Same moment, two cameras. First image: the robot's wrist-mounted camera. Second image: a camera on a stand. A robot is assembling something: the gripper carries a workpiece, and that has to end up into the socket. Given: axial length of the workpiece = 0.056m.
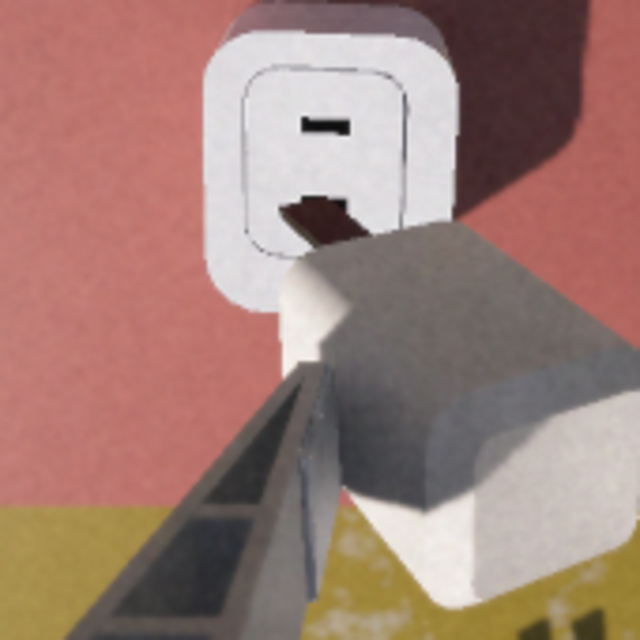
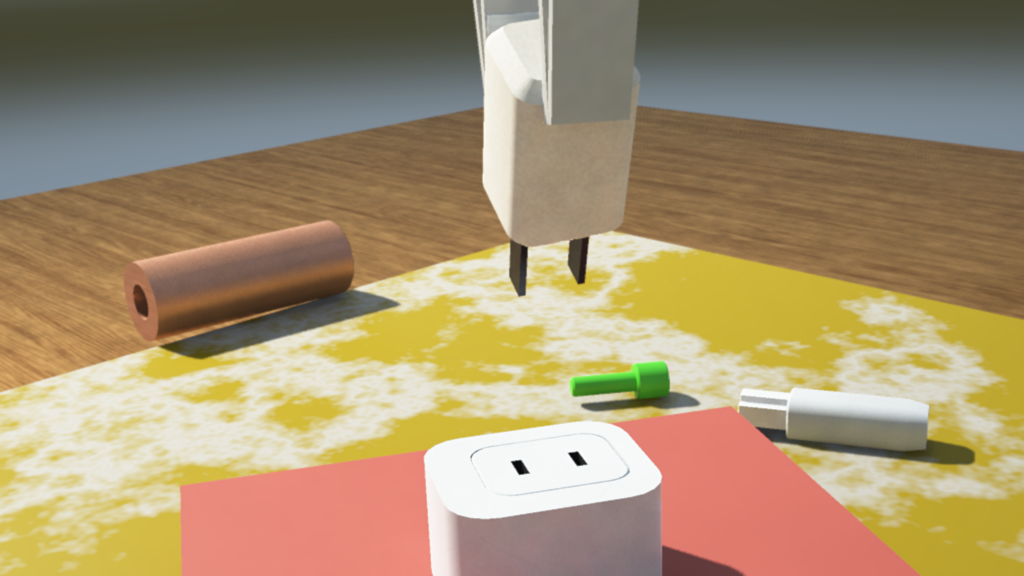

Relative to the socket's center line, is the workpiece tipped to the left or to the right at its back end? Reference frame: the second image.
Right
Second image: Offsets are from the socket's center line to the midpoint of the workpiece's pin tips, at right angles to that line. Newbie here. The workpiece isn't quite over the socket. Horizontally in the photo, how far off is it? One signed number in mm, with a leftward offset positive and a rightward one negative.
-0.8 mm
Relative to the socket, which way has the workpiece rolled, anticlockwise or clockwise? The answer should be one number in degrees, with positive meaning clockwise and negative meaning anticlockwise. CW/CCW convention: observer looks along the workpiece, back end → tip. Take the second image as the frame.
-3
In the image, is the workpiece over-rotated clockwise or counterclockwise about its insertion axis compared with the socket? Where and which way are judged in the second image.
counterclockwise
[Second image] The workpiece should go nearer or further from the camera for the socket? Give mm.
Nearer, 1.5 mm.
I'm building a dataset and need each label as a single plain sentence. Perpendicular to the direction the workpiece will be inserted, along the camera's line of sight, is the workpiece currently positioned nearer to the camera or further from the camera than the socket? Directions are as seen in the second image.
It is positioned further from the camera.
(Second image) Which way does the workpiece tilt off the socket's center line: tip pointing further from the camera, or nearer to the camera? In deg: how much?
Further, 26 deg
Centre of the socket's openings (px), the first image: [325, 165]
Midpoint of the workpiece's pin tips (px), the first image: [304, 252]
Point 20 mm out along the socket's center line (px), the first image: [320, 208]
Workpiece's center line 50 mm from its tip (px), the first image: [523, 459]
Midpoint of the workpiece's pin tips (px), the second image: [546, 281]
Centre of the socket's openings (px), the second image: [549, 462]
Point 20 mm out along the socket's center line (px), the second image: [546, 375]
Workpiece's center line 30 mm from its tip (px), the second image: [554, 164]
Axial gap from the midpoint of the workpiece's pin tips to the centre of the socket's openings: 40.0 mm
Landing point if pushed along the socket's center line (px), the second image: [552, 459]
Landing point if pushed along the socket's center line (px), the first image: [317, 158]
